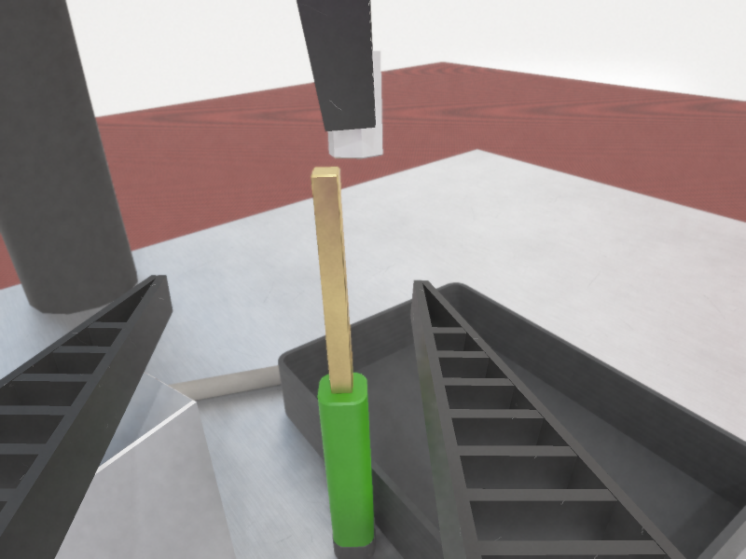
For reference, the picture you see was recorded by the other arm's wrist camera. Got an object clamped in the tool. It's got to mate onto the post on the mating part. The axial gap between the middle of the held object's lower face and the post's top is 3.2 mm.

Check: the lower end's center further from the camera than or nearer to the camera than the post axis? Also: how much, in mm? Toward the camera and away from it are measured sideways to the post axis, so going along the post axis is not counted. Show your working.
Lower end at (355, 155), post at (325, 170)
Gap along the axis ≈ 3.2 mm
Pushed straight on, it lands at (356, 168)
Its miss has a component of 0.6 px further from the camera
Scale that way ≈ 1.34 px/mm
Offset = 0.6 / 1.34 = 0.4 mm
=> Further, 0.4 mm
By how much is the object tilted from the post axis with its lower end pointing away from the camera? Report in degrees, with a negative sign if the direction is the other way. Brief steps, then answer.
If it were straight, the object would be seen about 73° from end-on
It's seen about 82° from end-on
Its top leans 82 - 73 = 9° further from the camera, so its lower end points nearer to the camera
=> -9
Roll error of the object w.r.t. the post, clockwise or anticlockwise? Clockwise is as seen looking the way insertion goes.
Anticlockwise
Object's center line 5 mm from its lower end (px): (354, 133)
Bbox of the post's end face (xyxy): [312, 166, 337, 174]
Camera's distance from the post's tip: 13.1 cm
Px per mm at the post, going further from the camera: 1.3
